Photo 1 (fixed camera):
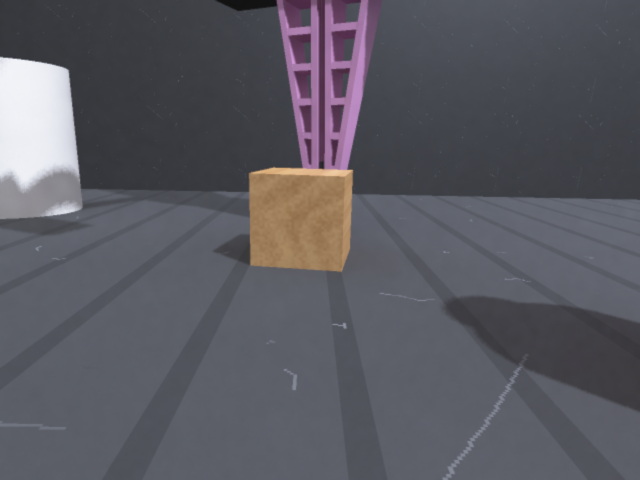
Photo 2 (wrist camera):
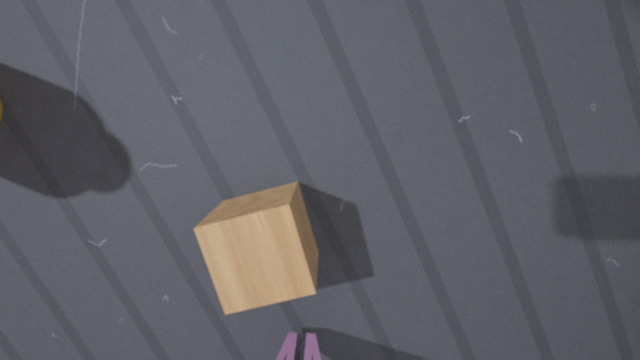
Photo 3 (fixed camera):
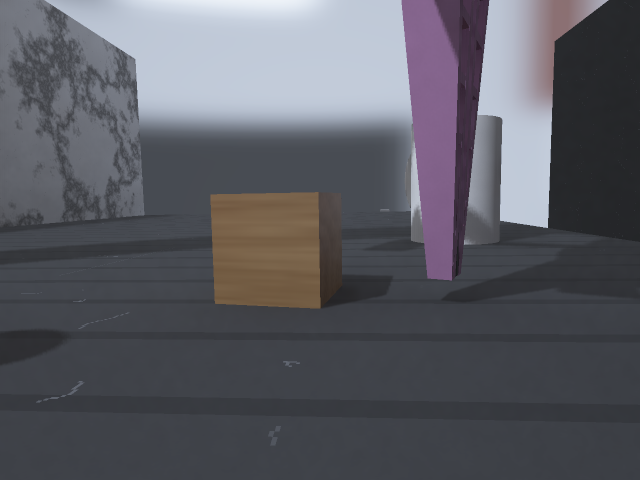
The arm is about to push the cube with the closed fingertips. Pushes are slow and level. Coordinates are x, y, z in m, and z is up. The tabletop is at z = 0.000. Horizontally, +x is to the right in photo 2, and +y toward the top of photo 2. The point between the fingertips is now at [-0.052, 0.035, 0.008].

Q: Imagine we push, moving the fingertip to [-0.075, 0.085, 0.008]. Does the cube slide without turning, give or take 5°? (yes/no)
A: no

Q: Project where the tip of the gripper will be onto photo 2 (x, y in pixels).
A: [251, 247]

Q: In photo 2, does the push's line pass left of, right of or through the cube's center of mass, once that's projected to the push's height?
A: Left of it

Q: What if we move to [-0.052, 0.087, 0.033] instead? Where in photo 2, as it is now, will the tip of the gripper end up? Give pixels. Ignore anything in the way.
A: [295, 266]

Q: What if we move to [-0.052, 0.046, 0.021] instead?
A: [299, 337]

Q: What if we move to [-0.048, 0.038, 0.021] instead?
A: [307, 353]
